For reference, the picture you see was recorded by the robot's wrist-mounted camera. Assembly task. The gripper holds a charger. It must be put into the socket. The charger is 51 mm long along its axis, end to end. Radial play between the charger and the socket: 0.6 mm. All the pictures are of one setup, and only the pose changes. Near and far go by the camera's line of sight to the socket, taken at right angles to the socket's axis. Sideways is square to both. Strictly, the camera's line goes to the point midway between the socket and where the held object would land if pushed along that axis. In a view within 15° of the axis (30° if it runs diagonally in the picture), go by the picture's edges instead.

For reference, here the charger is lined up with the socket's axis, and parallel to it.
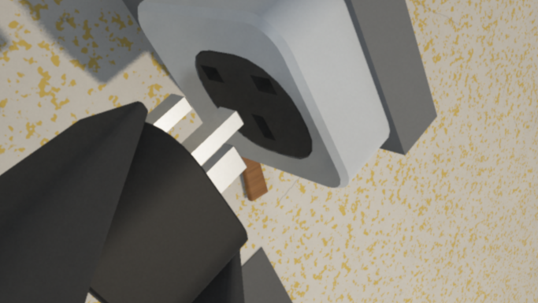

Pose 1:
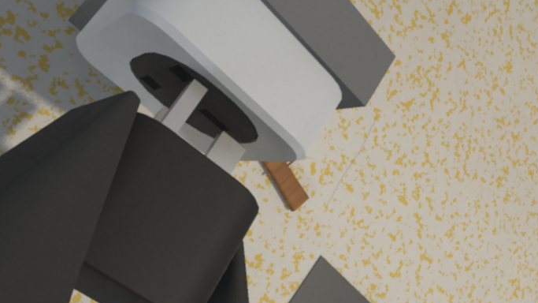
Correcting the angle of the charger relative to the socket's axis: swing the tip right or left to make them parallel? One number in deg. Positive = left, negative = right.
0

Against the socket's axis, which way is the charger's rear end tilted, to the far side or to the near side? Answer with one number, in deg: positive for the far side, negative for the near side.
-10

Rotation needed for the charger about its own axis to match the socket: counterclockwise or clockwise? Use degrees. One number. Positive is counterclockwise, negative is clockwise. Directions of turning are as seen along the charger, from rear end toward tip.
-9
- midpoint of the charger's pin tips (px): [210, 123]
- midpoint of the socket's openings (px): [193, 102]
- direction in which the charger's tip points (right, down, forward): [0.40, -0.80, 0.46]

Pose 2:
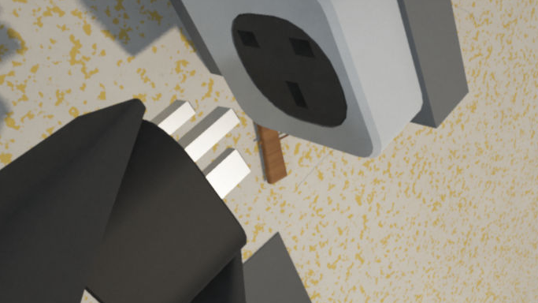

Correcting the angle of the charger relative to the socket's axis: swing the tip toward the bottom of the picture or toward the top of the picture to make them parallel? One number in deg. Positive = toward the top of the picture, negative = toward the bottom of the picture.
0

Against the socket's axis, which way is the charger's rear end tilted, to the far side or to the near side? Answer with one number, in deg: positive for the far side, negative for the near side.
0

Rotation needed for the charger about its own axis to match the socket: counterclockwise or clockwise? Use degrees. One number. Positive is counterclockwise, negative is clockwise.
-7
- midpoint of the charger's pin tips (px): [226, 137]
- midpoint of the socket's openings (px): [287, 73]
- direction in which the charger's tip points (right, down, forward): [0.62, -0.67, 0.40]

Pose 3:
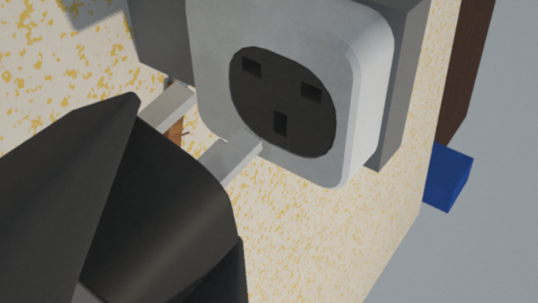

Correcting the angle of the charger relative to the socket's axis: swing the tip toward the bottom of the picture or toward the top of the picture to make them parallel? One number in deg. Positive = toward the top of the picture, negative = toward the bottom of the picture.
-5

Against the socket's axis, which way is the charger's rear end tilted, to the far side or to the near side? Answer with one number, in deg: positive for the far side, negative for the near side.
15

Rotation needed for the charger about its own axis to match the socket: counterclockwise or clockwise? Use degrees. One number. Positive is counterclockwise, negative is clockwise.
10
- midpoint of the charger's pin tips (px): [224, 134]
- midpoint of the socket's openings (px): [280, 105]
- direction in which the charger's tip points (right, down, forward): [0.59, -0.70, 0.40]

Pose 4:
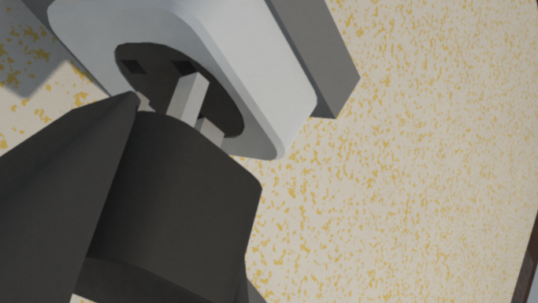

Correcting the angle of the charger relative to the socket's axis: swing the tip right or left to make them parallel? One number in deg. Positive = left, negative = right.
-14

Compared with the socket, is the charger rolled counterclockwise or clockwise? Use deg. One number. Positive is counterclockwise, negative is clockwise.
6
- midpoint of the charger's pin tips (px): [190, 109]
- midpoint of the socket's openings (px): [179, 93]
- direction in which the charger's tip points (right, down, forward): [0.17, -0.88, 0.45]
